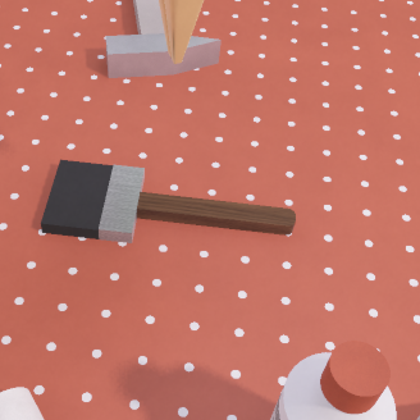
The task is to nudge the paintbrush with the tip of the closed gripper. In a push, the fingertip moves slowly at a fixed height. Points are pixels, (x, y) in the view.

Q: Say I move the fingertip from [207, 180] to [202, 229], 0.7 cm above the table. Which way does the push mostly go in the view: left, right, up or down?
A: down

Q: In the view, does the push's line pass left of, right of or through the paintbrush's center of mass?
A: Right of it

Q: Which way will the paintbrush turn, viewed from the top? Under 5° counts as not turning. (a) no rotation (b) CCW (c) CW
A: c
